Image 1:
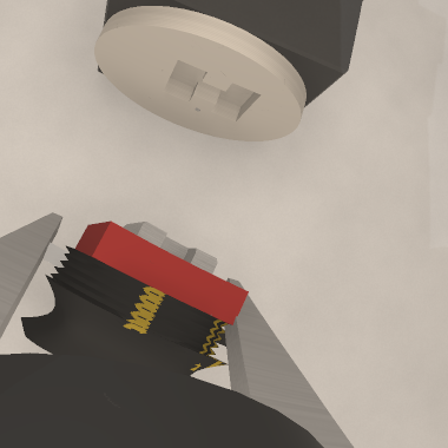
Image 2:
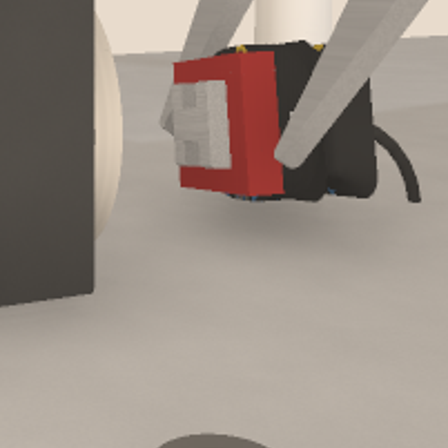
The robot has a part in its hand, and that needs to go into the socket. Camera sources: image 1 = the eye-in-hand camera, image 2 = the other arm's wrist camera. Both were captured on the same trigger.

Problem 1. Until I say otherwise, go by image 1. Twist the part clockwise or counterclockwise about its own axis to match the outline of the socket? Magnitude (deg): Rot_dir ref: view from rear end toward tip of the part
counterclockwise, 9 deg
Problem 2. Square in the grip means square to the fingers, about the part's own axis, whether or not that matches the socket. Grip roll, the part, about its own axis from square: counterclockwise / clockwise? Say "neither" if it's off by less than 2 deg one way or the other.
clockwise
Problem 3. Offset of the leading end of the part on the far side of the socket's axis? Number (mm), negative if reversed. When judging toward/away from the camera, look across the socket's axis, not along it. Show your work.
Image 1: tip at (169, 240), socket at (209, 93)
Image 2: tip at (190, 124), socket at (53, 101)
Let g be the gap along the axis, d the offset away from image 1's camera, and s the offset to the right in image 1
s ≈ 4.9 mm
In image 1 it looks 50.9 mm out along the axis: 0.91 g + 0.41 d - 0.01 s = 50.9
In image 2 it looks 9.8 mm across the axis (down is positive): 0.97 d - 0.25 s = 9.8
Solving: g = 50.9 mm, d = 11.4 mm
Answer: 11.4
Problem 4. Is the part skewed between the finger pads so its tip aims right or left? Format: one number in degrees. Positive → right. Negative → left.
7
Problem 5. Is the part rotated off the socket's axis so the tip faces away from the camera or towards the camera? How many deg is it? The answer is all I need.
0 deg
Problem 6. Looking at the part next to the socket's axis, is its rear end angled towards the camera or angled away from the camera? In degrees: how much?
0 deg
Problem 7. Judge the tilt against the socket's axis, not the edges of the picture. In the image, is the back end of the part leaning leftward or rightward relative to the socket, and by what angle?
Leftward, 6°
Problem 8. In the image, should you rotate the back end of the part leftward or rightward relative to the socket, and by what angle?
Rightward, 6°
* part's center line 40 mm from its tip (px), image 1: (115, 346)
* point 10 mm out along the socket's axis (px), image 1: (199, 118)
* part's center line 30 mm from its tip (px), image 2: (272, 121)
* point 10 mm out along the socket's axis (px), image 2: (84, 99)
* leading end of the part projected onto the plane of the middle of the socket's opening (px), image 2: (45, 134)
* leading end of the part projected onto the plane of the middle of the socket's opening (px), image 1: (217, 110)
